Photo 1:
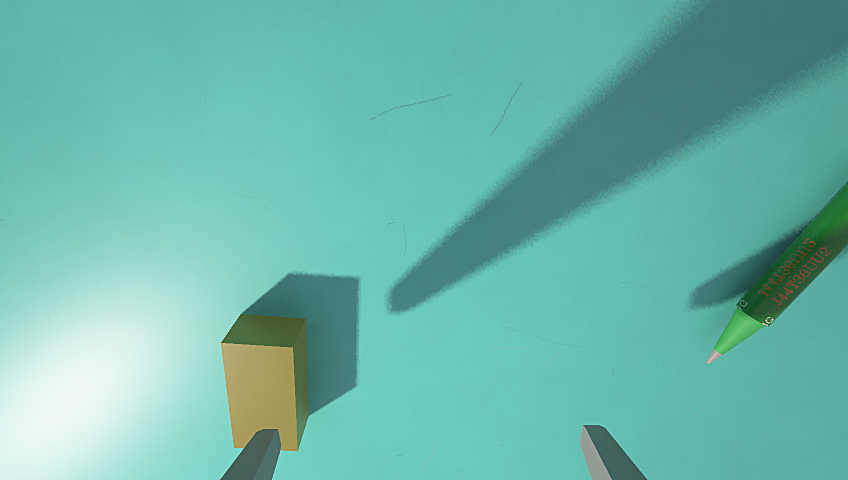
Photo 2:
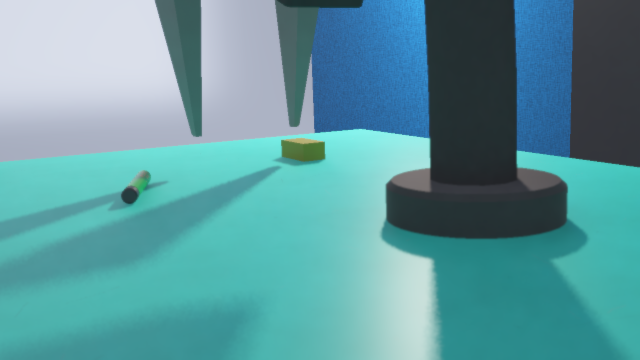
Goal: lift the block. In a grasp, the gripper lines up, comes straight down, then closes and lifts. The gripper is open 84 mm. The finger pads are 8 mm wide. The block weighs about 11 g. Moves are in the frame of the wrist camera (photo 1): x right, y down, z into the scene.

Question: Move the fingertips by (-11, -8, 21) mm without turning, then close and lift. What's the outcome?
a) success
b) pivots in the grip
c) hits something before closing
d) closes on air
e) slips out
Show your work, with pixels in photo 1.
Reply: Open fingertips: (267, 385) and (525, 381)
Their height above the table: 5 mm
Way in: a finger hits the block at (259, 414).
Answer: c
